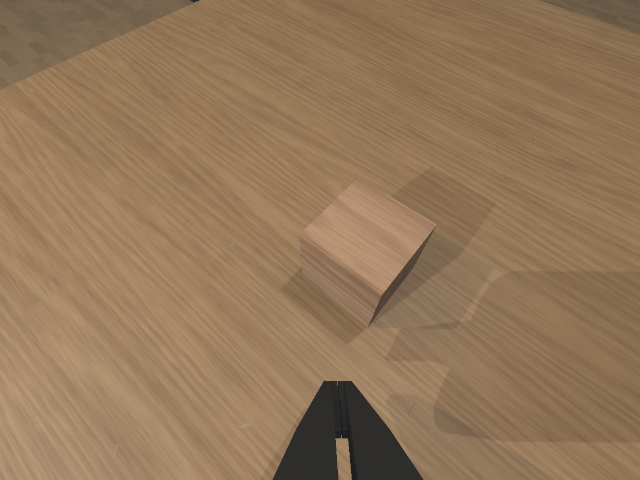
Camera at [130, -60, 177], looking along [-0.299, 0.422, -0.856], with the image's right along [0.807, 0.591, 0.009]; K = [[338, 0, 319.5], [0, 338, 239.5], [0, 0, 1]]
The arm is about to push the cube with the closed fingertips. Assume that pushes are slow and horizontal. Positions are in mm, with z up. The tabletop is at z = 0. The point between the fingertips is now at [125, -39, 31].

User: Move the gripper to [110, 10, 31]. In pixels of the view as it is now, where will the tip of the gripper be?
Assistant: [369, 276]

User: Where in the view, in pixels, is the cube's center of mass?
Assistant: [363, 253]

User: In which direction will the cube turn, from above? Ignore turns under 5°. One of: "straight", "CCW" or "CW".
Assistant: CCW

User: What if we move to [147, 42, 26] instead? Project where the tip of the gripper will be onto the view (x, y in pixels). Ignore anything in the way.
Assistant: [465, 273]

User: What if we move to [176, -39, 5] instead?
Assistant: [434, 471]
